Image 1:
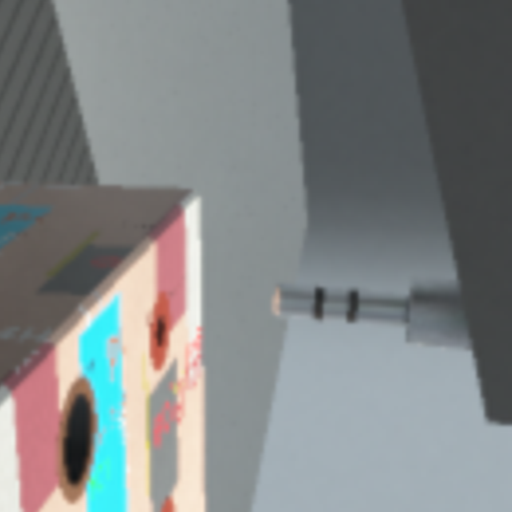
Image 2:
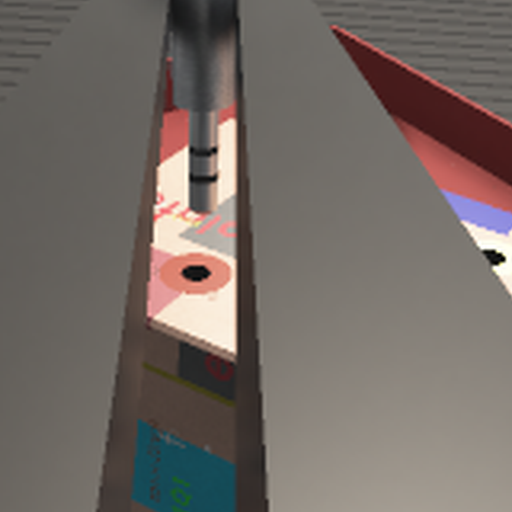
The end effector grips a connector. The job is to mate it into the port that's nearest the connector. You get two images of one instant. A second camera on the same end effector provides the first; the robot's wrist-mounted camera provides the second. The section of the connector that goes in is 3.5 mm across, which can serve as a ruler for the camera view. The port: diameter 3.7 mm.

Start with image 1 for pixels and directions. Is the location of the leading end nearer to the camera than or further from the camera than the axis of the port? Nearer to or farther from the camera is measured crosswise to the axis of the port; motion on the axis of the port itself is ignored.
Nearer
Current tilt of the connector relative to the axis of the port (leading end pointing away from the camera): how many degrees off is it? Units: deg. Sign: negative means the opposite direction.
-5
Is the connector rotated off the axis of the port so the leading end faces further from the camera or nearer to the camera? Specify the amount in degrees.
Nearer, 5 degrees
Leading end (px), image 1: [274, 299]
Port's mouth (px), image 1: [160, 331]
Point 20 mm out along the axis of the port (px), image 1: [336, 342]
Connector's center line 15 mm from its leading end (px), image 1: [419, 311]
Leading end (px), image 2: [203, 210]
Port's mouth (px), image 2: [195, 273]
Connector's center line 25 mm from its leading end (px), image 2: [203, 8]
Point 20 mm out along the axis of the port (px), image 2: [201, 134]
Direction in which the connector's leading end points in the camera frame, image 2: [-0.04, 0.95, 0.31]
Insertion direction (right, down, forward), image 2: [-0.08, 0.92, 0.38]
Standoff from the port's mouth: 14 mm
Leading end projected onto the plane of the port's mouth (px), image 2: [199, 309]
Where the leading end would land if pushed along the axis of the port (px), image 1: [147, 292]
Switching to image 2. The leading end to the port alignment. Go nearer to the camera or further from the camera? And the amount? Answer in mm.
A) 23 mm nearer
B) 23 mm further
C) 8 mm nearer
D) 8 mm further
D
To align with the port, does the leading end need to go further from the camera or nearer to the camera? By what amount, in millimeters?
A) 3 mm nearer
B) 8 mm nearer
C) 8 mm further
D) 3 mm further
C
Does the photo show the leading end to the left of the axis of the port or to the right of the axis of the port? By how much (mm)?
Right, 1 mm
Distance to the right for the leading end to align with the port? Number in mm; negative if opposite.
-1
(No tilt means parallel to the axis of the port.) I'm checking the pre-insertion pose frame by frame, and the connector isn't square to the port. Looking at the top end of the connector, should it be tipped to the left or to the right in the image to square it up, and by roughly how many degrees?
To the right, about 2°
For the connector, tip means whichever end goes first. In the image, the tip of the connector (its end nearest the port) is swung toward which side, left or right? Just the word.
right
